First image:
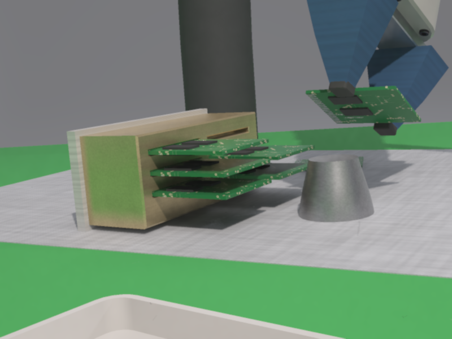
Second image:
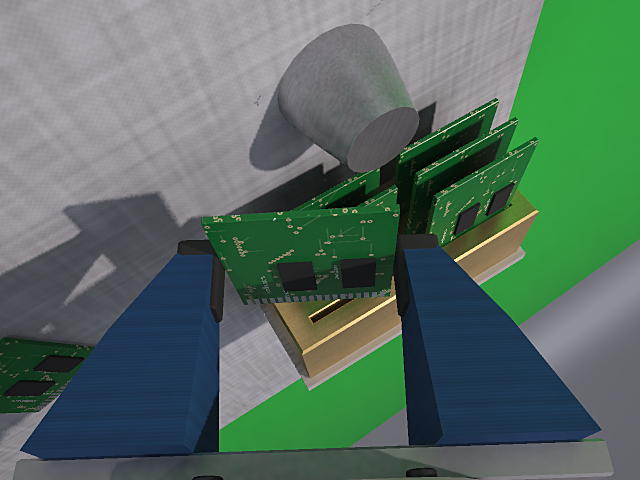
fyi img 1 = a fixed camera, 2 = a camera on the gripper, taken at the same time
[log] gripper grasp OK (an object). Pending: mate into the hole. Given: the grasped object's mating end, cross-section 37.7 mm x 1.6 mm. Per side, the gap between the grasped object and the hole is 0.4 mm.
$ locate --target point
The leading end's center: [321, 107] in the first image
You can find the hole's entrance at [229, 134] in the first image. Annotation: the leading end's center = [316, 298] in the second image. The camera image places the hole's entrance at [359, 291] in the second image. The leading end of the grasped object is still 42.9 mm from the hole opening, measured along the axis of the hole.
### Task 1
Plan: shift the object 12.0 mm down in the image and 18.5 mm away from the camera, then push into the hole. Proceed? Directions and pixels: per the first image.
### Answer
Not yet. That move goes the wrong way. Turn the object 29.0° counterclockwise, as seen from its tail end. Move the object 12.0 mm down in the image and 18.5 mm toward the camera. Then slide it straight in.

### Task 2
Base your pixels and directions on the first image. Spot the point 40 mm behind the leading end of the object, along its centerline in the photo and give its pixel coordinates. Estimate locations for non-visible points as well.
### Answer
[400, 105]

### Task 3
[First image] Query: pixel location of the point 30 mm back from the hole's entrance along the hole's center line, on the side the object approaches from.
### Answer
[281, 133]

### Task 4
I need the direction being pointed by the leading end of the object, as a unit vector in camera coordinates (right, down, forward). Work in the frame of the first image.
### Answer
[-0.83, -0.02, 0.55]

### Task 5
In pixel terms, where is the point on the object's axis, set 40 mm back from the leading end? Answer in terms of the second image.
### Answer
[301, 224]

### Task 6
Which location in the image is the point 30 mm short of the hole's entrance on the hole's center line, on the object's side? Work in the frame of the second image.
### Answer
[359, 253]

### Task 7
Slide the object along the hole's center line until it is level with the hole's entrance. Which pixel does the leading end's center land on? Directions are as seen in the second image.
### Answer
[326, 345]

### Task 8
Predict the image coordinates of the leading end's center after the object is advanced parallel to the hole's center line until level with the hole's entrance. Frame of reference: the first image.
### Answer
[247, 110]

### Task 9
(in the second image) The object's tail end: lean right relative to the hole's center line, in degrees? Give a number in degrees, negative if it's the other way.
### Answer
0.0

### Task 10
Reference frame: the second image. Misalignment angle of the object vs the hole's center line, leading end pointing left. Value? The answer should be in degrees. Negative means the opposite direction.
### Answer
0.0
